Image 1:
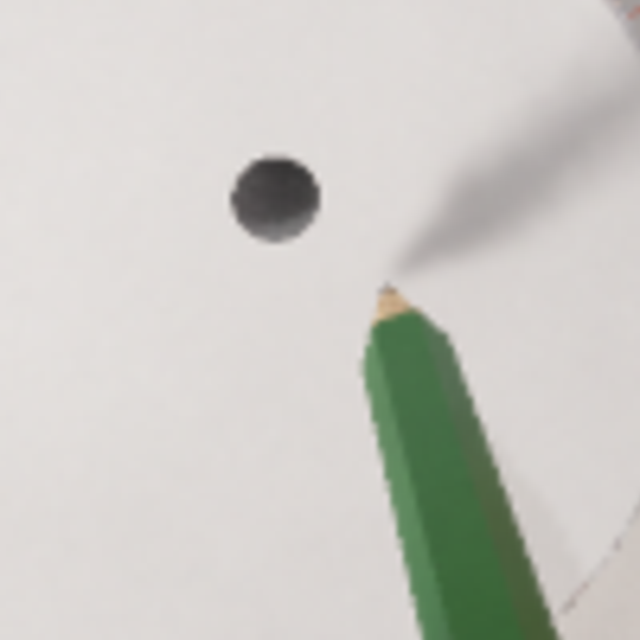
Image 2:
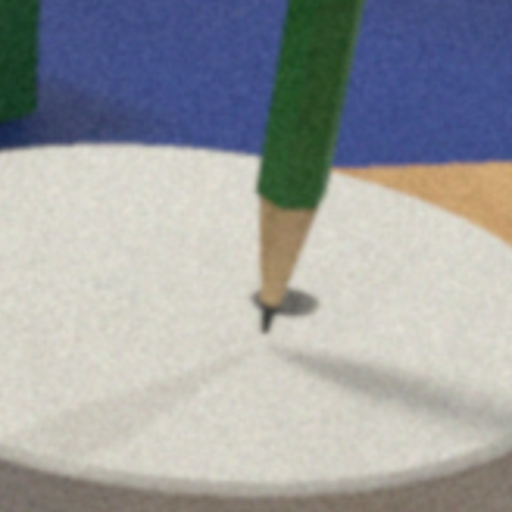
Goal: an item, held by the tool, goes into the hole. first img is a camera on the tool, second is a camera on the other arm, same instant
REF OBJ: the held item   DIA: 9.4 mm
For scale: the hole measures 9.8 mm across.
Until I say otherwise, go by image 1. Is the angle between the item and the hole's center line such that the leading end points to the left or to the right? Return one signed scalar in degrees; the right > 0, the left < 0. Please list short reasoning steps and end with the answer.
Leading end at [386, 287]
50 mm back along its center line: [441, 476]
If it were straight, that would be at [372, 481]
The difference has a component of 67.4 px to the right
At about 11.79 px/mm, that's 67.4 / 11.79 = 5.7 mm
Its back end leans asin(5.7 / 50) = 7° that way, so its leading end points to the left
Final answer: -7
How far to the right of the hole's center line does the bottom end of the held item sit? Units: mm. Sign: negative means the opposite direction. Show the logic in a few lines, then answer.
Leading end at [386, 287], hole at [275, 199]
Gap along the axis ≈ 2.0 mm
Pushed straight in, it lands at [387, 281]
Its miss has a component of 123.3 px to the right
Scale that way ≈ 9.02 px/mm
Offset = 123.3 / 9.02 = 13.7 mm
Final answer: 13.7
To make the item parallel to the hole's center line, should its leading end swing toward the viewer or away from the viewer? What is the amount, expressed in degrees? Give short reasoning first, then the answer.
Leading end at [386, 287]
50 mm back along its center line: [441, 476]
If it were straight, that would be at [372, 481]
The difference has a component of 13.6 px toward the viewer
At about 11.46 px/mm, that's 13.6 / 11.46 = 1.2 mm
Its back end leans asin(1.2 / 50) = 1° that way, so its leading end points away from the viewer
Final answer: 1° toward
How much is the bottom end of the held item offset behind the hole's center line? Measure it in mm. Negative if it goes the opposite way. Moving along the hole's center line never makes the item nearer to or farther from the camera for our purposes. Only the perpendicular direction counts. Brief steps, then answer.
Image 1: leading end at [386, 287], hole at [275, 199]
Image 2: leading end at [264, 332], hole at [284, 301]
Let g be the gap along the axis, d the offset away from image 1's camera, and s the offset to the right in image 1
s ≈ 13.7 mm
In image 1 it looks 6.1 mm out along the axis: 0.29 g + 0.95 d - 0.1 s = 6.1
In image 2 it looks -4.4 mm out along the axis: 0.91 g - 0.14 d - 0.38 s = -4.4
Solving: g = 2.0 mm, d = 7.3 mm
Final answer: 7.3
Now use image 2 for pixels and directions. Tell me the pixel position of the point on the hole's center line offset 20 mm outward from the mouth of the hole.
[301, 164]
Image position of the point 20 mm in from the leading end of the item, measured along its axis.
[290, 196]
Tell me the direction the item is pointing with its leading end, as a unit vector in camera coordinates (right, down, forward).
[-0.16, 0.76, 0.63]
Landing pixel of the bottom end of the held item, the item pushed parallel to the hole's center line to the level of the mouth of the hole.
[263, 346]
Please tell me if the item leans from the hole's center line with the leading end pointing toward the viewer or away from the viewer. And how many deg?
6° away
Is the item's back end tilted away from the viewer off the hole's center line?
no
